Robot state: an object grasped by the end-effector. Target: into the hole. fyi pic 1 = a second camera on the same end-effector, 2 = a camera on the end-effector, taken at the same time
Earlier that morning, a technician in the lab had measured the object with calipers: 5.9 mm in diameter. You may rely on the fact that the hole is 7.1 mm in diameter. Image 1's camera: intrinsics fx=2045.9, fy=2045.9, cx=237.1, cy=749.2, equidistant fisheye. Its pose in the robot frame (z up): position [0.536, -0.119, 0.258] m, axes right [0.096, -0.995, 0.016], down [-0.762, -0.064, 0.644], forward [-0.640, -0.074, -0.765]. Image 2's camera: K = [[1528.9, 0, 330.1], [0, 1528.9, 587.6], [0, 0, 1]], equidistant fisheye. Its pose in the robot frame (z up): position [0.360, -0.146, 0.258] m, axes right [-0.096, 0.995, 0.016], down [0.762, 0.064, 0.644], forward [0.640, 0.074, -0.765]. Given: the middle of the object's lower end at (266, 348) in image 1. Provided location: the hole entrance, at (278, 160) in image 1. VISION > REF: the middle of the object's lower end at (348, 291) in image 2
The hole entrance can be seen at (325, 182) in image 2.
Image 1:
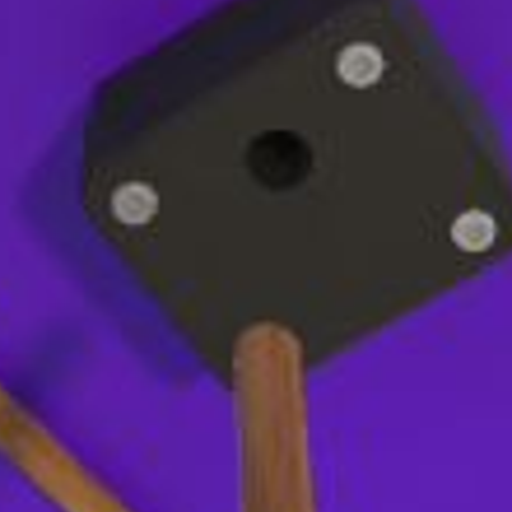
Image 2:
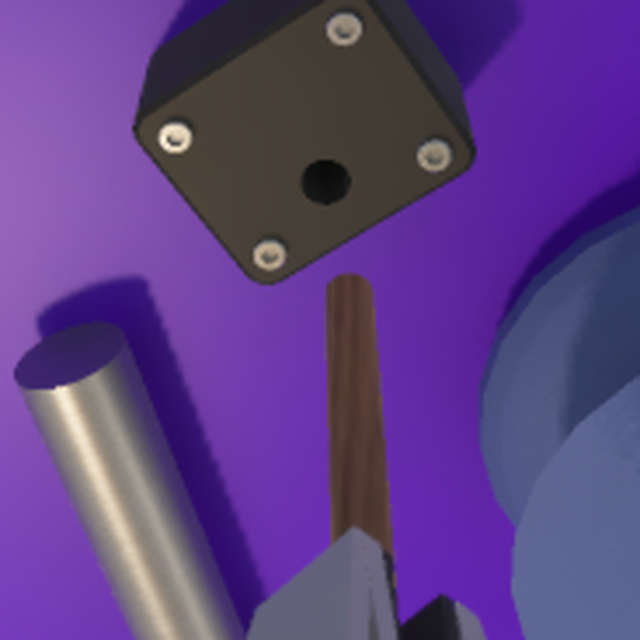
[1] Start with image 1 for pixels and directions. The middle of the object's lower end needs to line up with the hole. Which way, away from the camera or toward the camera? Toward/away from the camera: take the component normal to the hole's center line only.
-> Toward

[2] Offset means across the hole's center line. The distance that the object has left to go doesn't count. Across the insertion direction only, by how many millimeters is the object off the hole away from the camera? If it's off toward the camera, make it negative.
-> +2 mm
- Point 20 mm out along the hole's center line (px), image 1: (285, 243)
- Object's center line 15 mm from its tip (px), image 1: (271, 435)
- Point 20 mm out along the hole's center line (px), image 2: (327, 246)
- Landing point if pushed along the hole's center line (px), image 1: (256, 181)
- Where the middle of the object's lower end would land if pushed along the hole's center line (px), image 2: (342, 166)
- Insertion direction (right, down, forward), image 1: [-0.02, -0.64, 0.76]
